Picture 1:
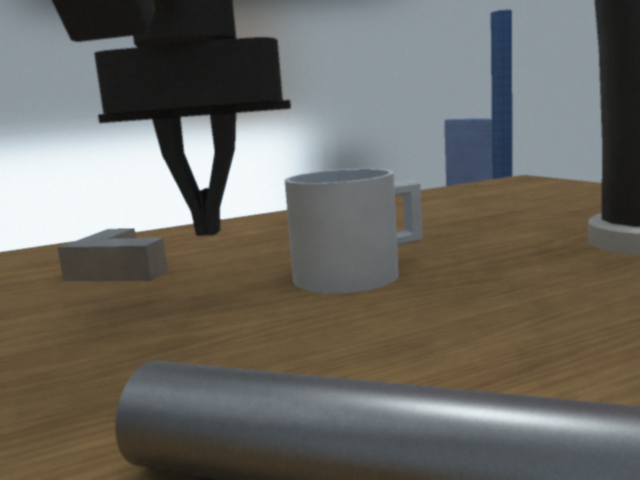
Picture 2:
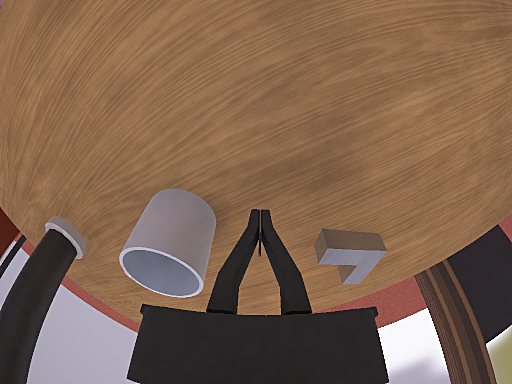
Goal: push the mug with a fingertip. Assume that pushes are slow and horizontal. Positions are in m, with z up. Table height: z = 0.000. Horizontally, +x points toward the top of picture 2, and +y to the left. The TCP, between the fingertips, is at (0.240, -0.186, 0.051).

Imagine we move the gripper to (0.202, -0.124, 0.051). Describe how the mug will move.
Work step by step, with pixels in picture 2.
The push goes from (260, 217) to (191, 246).
In picture 2, it goes mostly left.
The center of mass is at (169, 240). Projected to the push's height, it's at (164, 253).
The push's line passes through the center of mass.
Pushing left, through the center of mass, slides it with almost no turn.
Answer: It slides along with almost no turn.

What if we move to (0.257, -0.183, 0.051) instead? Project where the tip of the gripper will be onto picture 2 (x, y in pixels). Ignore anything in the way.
(256, 199)

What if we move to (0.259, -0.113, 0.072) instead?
(154, 215)

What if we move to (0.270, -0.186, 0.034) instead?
(260, 172)

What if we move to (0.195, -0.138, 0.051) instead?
(207, 252)

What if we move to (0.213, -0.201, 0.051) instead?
(278, 241)

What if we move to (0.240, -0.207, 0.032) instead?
(286, 202)

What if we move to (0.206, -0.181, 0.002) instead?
(255, 209)
